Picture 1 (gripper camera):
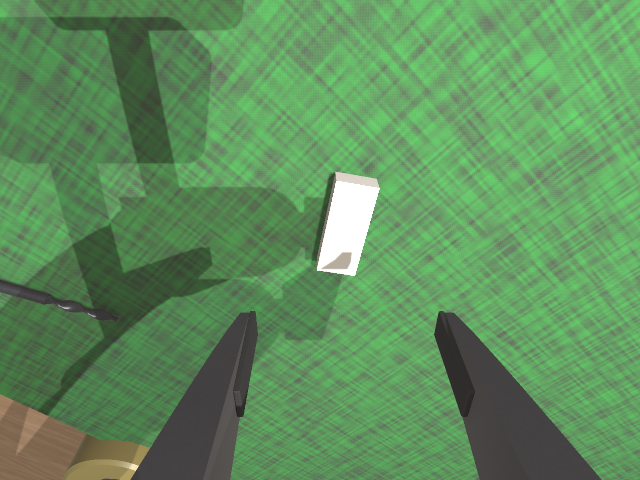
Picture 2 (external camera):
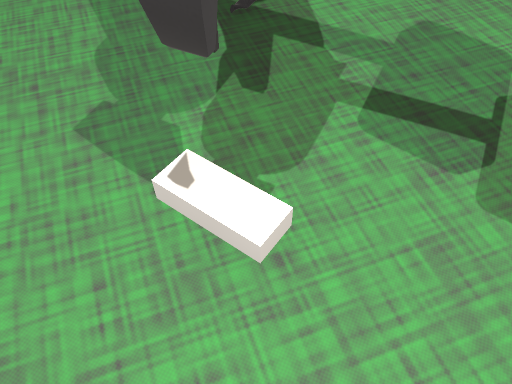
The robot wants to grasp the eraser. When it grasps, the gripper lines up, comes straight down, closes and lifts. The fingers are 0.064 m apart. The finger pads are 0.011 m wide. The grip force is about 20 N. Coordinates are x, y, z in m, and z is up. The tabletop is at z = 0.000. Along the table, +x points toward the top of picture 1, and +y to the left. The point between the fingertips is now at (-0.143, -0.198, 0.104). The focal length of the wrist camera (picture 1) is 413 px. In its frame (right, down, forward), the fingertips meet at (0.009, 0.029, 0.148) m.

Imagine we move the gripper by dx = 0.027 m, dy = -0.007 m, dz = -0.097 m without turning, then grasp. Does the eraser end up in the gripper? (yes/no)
no
